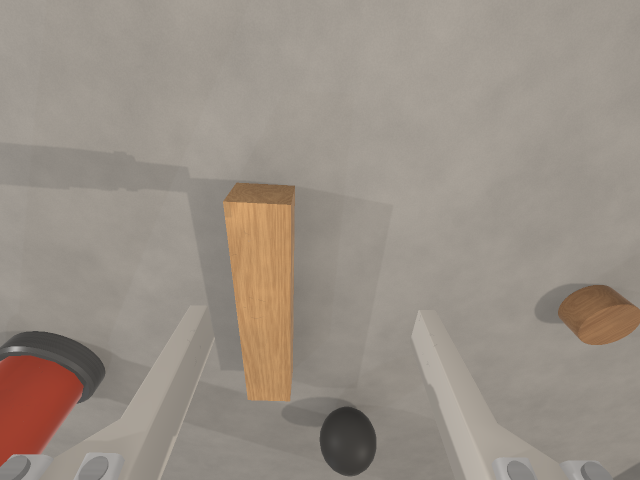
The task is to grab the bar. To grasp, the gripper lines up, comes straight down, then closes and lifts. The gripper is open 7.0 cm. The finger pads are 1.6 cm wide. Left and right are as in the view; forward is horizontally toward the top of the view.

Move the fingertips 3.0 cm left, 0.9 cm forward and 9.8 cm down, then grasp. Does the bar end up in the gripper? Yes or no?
Yes
